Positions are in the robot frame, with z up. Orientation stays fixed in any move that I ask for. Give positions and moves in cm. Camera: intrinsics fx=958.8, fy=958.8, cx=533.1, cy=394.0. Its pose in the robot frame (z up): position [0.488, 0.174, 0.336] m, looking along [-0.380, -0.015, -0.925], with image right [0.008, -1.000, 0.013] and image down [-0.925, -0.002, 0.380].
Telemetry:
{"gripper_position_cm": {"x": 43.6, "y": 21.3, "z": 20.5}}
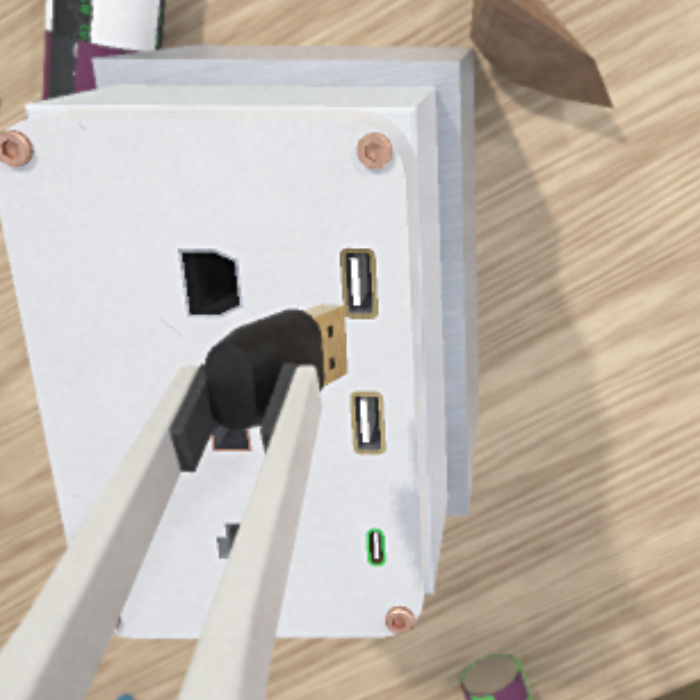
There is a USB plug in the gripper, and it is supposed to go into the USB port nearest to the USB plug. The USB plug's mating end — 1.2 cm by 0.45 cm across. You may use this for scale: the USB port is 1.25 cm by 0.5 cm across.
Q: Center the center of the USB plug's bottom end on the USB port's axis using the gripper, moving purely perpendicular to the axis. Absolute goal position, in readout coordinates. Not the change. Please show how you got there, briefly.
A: Now at {"x": 43.6, "y": 21.3, "z": 20.5}
Move by {"x": 0.1, "y": 0.1, "z": 0.0}
x: 43.6 + 0.1 = 43.7
y: 21.3 + 0.1 = 21.4
z: 20.5 + 0.0 = 20.5
Answer: {"x": 43.7, "y": 21.4, "z": 20.5}
